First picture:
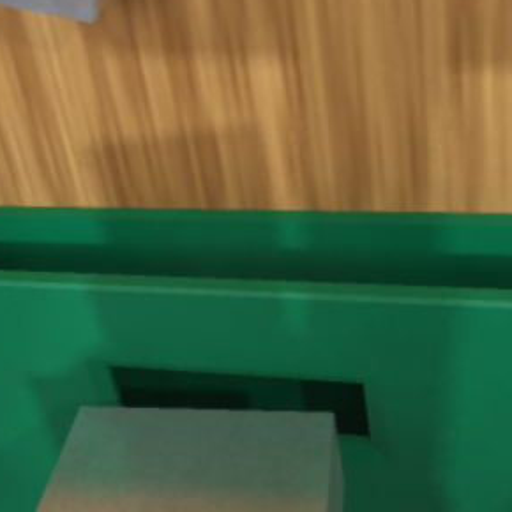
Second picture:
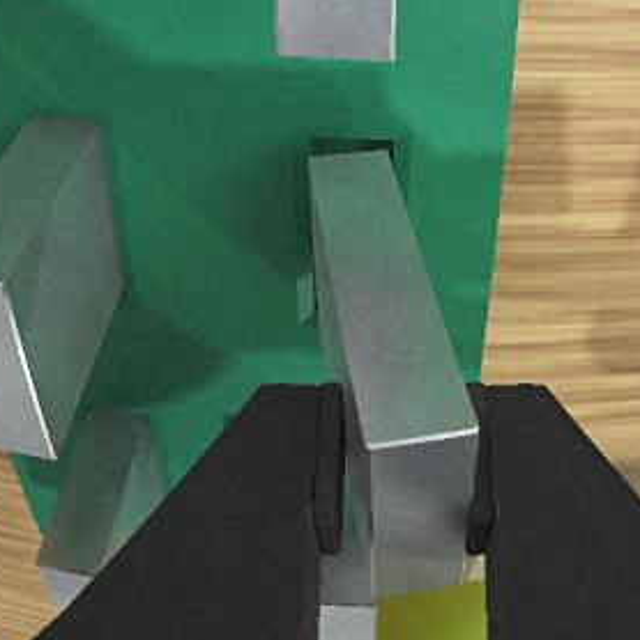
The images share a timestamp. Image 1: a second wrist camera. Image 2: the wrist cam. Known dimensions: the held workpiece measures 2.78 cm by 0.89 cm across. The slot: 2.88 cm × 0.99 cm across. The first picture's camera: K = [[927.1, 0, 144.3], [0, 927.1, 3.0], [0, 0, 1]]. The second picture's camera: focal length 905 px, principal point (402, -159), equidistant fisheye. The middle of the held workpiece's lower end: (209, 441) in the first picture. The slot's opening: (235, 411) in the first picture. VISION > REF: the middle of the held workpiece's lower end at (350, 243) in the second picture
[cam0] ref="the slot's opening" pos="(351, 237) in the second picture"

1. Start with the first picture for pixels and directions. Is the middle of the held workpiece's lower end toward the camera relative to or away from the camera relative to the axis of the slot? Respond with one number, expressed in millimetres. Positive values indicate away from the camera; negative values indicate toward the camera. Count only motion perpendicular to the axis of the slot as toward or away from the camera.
0
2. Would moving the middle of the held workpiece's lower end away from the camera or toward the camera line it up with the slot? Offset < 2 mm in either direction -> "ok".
ok
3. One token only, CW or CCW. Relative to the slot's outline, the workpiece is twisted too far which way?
CCW
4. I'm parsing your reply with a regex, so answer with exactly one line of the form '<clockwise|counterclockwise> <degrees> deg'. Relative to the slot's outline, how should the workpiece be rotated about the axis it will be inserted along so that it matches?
clockwise 2 deg
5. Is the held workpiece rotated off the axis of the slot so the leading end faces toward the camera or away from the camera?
away
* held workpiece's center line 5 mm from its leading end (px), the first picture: (200, 477)
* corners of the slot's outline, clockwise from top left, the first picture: (104, 372), (363, 390), (370, 452), (122, 429)
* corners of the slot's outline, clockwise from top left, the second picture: (309, 141), (394, 144), (387, 319), (313, 316)
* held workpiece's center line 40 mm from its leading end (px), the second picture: (418, 517)
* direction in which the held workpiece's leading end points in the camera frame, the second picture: [-0.19, -0.26, 0.95]
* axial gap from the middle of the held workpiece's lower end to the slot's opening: 4 mm
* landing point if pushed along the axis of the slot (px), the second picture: (351, 223)
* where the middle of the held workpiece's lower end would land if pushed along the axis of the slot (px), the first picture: (215, 409)
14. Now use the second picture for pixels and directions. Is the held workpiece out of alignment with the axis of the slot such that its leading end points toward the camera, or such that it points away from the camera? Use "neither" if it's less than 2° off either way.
neither
